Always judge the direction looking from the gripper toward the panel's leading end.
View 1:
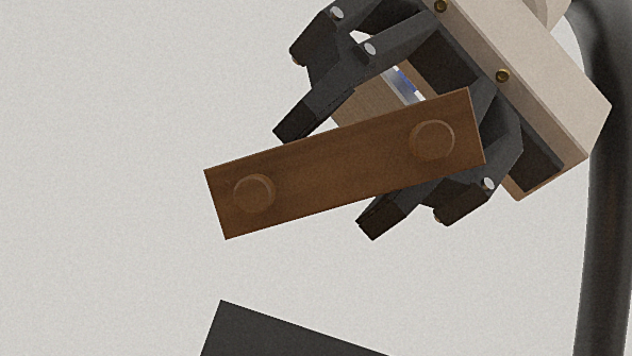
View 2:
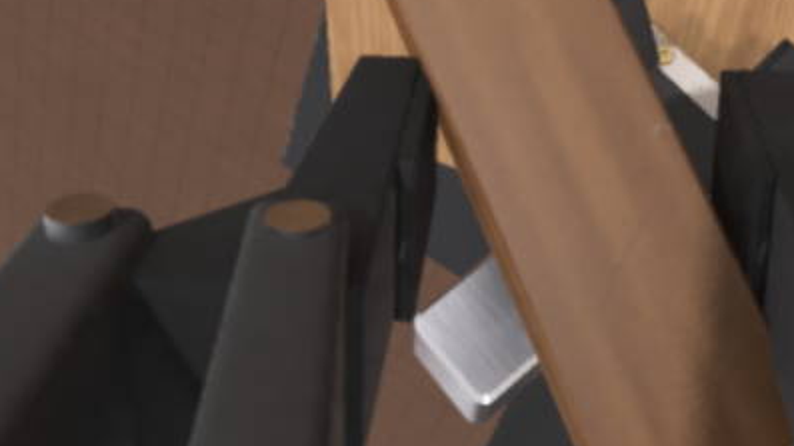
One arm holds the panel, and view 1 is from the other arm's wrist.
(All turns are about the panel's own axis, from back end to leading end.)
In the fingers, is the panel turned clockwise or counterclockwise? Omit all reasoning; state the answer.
counterclockwise
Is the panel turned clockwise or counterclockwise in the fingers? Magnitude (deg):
26° counterclockwise
